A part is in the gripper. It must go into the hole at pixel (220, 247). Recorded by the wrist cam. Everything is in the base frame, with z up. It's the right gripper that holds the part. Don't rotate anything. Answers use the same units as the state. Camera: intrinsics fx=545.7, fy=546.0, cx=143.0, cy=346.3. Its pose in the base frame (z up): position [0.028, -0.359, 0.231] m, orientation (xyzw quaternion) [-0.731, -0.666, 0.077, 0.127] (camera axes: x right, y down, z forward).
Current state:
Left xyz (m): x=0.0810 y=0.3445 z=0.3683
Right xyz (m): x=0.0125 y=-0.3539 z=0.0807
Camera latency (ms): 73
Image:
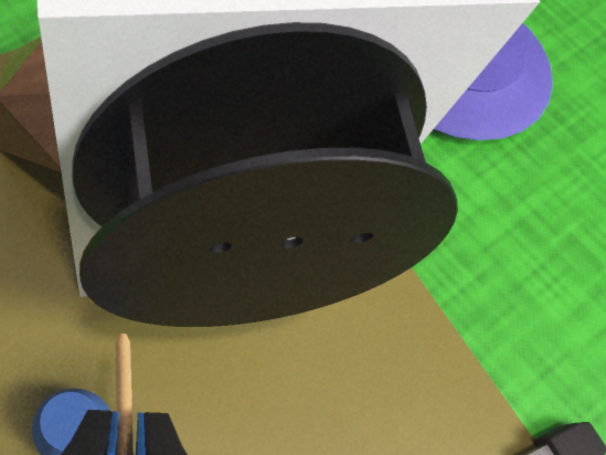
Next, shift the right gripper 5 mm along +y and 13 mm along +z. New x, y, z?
x=0.0125 y=-0.3489 z=0.0937
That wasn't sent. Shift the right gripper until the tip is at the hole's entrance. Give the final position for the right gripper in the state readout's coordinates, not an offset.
x=0.0008 y=-0.3288 z=0.1098
